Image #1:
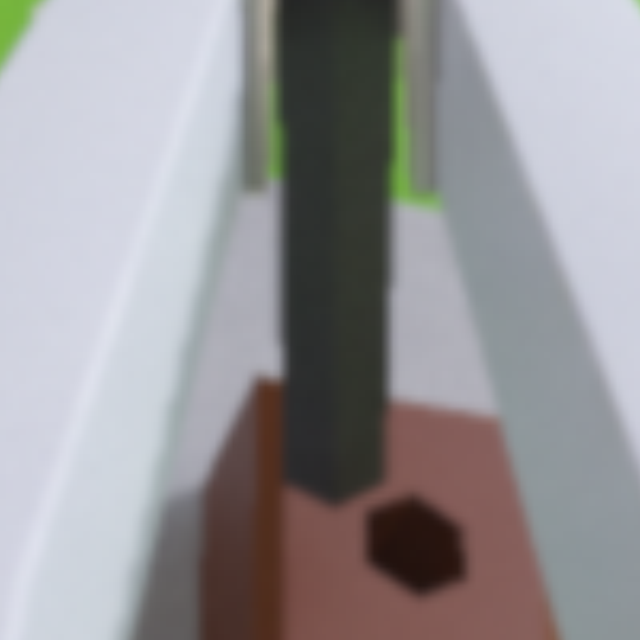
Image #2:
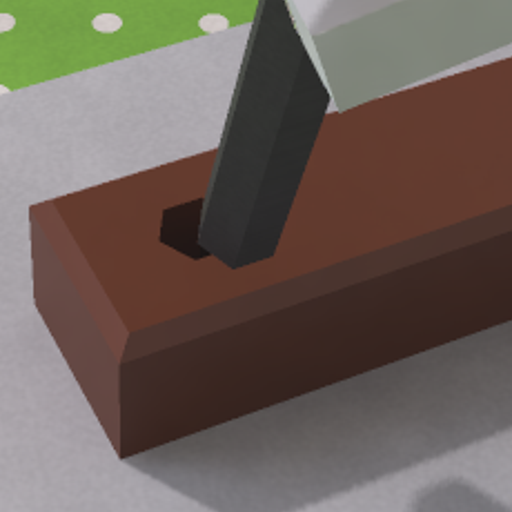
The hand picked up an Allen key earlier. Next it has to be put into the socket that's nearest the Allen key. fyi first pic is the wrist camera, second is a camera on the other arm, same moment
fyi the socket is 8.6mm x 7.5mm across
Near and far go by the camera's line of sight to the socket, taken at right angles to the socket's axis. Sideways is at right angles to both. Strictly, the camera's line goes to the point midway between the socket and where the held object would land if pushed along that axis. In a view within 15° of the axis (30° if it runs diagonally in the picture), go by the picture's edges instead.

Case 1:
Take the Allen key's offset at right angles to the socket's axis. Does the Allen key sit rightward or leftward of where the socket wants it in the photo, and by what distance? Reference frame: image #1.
Leftward, 8 mm
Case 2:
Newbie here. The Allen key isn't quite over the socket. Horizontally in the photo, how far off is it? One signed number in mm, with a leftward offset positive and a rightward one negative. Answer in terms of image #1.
+8 mm
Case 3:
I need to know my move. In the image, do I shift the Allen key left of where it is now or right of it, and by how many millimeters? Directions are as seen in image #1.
Right of it, 8 mm
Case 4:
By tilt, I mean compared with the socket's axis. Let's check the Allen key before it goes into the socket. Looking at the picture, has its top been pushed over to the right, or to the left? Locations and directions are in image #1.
Left
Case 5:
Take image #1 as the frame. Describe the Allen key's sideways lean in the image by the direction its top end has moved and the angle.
Left, 16°
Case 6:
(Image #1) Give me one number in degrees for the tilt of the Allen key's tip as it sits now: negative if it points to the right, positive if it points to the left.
-16°
